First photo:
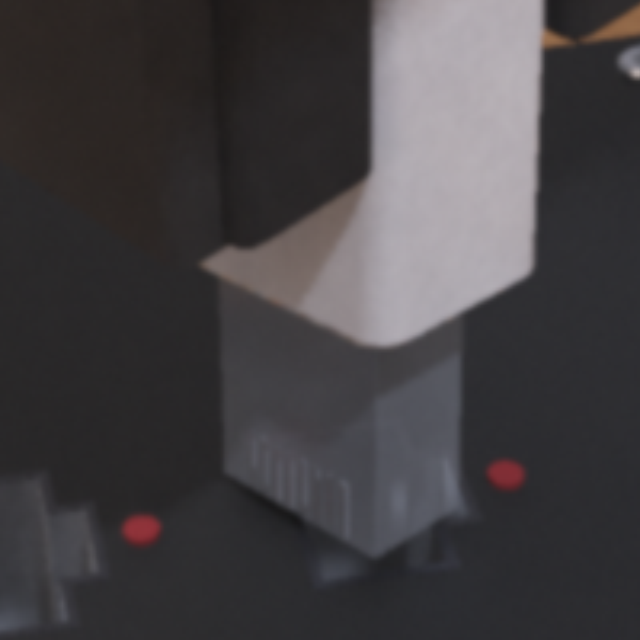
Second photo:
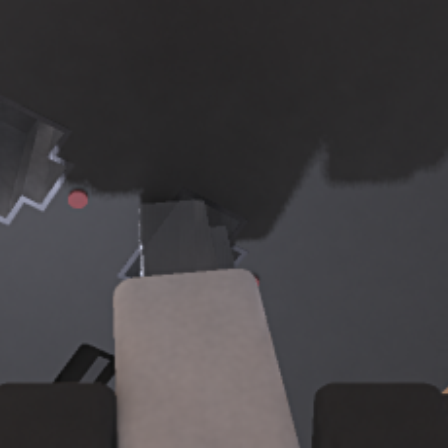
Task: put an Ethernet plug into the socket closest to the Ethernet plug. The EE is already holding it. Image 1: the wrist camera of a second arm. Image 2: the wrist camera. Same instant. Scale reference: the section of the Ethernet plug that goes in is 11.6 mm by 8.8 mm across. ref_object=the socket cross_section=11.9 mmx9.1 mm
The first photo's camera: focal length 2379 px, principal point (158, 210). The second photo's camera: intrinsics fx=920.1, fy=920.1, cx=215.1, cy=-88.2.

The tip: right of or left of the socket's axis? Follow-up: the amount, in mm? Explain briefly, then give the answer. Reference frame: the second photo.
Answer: Tip at (172, 249), socket at (182, 248)
Gap along the axis ≈ 0.8 mm
Pushed straight in, it lands at (172, 244)
Its miss has a component of 9.9 px left
Scale that way ≈ 9.64 px/mm
Offset = 9.9 / 9.64 = 1.0 mm
Final answer: Left, 1.0 mm
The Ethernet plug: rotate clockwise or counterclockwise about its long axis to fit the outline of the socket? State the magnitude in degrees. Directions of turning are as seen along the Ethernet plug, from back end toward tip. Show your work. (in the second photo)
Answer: Across its tip, its midline runs from (129, 253) to (214, 246)
Matched to the socket, that would run from (135, 232) to (208, 266)
So it's rolled about 33° counterclockwise
Final answer: Clockwise, 33°
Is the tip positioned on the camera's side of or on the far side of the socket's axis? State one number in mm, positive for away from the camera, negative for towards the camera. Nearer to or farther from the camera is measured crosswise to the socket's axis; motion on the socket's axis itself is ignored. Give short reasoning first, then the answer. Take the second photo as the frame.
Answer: The second photo: tip at (172, 249), socket at (182, 248)
The first photo: tip at (339, 493), socket at (359, 500)
Let g be the gap along the axis, d the offset away from the second photo's camera, and s the offset to the right in the second photo
s ≈ -1.0 mm
In the second photo it looks 0.1 mm out along the axis: 0.65 g + 0.76 d + 0.01 s = 0.1
In the first photo it looks 0.4 mm out along the axis: 0.75 g - 0.46 d + 0.47 s = 0.4
Solving: g = 0.8 mm, d = -0.6 mm
Final answer: -0.6
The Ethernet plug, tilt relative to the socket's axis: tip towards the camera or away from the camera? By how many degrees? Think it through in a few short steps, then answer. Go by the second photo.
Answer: Tip at (172, 249)
20 mm back along its center line: (192, 400)
If it were straight, that would be at (172, 416)
The difference has a component of 13.7 px towards the camera
At about 9.15 px/mm, that's 13.7 / 9.15 = 1.5 mm
Its back end leans asin(1.5 / 20) = 4° that way, so its tip points away from the camera
Final answer: Away, 4°
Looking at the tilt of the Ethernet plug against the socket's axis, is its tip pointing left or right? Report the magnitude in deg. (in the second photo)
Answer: Left, 5°
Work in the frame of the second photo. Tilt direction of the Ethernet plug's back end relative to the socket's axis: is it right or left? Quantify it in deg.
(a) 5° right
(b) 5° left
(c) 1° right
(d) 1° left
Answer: a
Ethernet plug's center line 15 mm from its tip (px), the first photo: (338, 257)
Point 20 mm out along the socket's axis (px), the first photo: (358, 204)
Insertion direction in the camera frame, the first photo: [0.05, 0.83, 0.56]
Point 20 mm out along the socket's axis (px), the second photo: (184, 412)
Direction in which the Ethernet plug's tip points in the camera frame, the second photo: [-0.13, -0.27, 0.95]
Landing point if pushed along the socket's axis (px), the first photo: (339, 504)
